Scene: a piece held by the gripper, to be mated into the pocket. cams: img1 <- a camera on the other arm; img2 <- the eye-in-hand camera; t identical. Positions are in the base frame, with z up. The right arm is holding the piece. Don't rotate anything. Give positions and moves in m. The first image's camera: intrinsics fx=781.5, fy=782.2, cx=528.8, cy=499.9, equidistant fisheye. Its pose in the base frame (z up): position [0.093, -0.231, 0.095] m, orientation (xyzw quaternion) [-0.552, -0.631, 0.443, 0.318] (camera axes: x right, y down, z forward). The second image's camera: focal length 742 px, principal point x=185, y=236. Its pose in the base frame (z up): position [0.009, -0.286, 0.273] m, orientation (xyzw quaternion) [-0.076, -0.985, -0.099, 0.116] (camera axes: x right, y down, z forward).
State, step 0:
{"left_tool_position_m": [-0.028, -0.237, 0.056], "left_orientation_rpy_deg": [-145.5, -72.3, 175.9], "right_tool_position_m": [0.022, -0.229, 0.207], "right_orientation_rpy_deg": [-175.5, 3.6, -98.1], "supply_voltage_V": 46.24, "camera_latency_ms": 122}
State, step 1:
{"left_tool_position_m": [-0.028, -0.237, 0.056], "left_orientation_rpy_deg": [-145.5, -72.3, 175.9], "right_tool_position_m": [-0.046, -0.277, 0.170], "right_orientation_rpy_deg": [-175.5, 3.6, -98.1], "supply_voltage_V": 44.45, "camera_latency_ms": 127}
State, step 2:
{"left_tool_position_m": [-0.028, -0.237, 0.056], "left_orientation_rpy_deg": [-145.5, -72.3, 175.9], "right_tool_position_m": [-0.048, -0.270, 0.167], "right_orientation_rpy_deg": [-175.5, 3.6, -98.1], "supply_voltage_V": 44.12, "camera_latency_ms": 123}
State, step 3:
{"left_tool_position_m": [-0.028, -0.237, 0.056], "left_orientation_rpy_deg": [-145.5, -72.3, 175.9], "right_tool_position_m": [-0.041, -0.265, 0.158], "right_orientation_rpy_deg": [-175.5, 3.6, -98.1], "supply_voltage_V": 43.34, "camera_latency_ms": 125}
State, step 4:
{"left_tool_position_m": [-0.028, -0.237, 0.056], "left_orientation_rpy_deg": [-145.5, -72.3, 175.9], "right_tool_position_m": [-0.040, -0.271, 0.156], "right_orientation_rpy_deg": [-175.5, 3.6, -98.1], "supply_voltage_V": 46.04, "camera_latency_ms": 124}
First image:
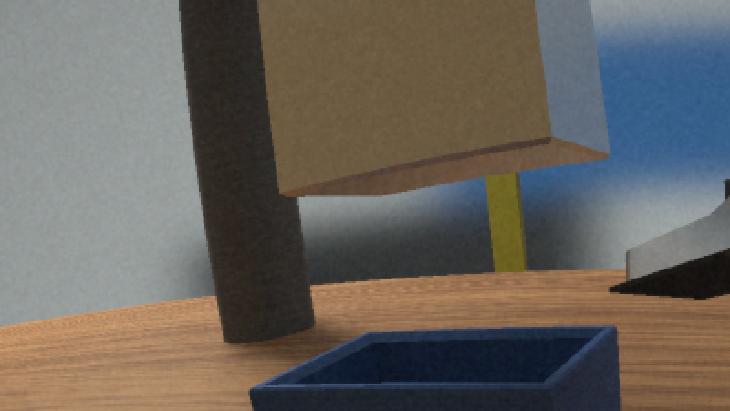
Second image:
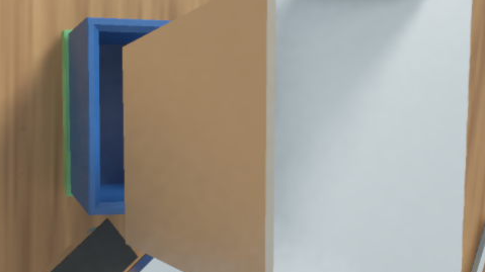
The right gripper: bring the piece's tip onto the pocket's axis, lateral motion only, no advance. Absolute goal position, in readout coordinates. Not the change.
[-0.040, -0.277, 0.156]
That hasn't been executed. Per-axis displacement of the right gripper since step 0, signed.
[-0.062, -0.042, -0.051]
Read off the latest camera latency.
124 ms
